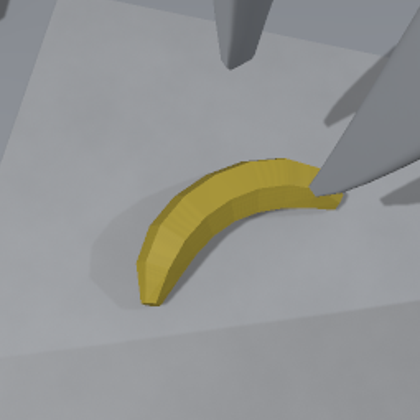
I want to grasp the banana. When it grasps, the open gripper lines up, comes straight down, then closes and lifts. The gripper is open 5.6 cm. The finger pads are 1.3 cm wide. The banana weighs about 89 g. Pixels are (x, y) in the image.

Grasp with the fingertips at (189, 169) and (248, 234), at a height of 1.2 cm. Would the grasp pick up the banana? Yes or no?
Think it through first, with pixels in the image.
Way in: clear.
The fingers overlap it by 1.8 cm from their tips.
Width at the pads: 3.6 cm
Once gripped, the pads press on it about 10° from head-on.
Weight: about 89 g
Center of mass: (226, 210), 0.8 cm horizontally from the middle of where it's gripped
The pads can hold that.
Answer: Yes
